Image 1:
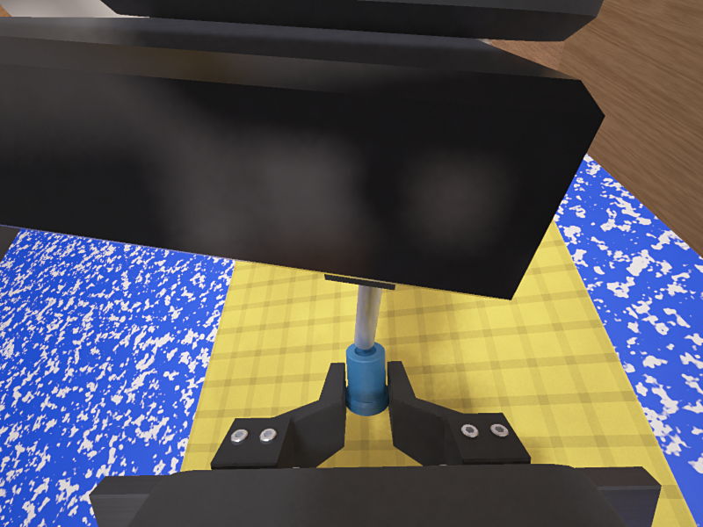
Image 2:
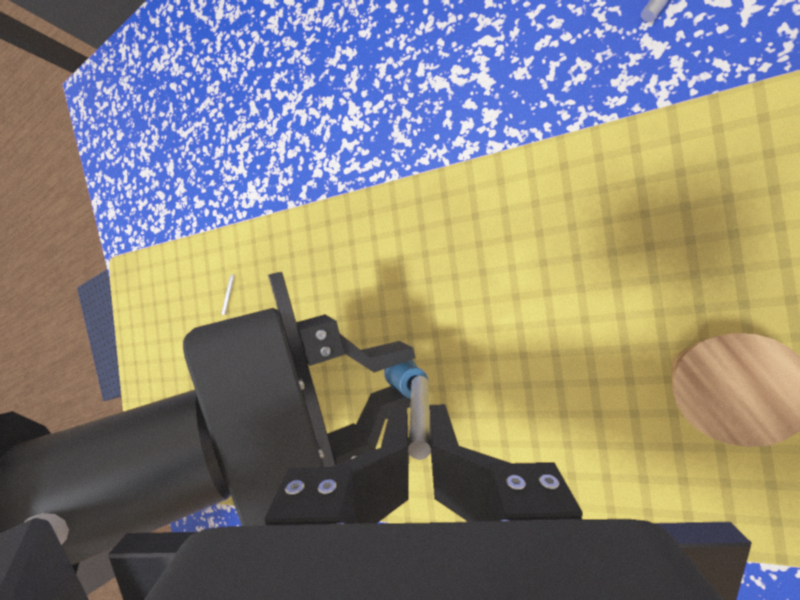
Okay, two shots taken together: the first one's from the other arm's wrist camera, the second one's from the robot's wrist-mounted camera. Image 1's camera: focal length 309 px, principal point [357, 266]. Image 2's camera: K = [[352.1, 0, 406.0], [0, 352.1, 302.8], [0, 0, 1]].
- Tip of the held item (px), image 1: [364, 340]
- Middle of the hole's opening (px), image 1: [365, 350]
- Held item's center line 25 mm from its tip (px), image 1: [369, 296]
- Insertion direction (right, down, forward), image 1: [0.04, 0.96, 0.29]
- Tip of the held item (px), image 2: [420, 383]
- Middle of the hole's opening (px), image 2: [414, 383]
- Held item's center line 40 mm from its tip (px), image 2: [419, 436]
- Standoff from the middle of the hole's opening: 3.1 mm
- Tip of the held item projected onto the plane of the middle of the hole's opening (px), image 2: [417, 381]
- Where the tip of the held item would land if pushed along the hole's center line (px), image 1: [364, 347]
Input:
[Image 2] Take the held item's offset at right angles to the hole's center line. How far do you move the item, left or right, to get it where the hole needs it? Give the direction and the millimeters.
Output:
1.6 mm left
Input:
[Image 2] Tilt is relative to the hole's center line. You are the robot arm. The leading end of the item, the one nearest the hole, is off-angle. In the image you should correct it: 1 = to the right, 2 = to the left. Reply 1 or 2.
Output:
2
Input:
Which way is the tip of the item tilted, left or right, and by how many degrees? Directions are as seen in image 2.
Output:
Right, 22 degrees
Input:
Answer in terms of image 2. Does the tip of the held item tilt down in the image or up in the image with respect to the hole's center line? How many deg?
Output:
Up, 11°
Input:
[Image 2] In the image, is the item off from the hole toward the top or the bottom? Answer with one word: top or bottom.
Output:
top
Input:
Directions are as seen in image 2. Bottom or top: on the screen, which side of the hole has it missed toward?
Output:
top
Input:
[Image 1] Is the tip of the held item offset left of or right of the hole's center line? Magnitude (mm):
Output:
Left, 0.4 mm
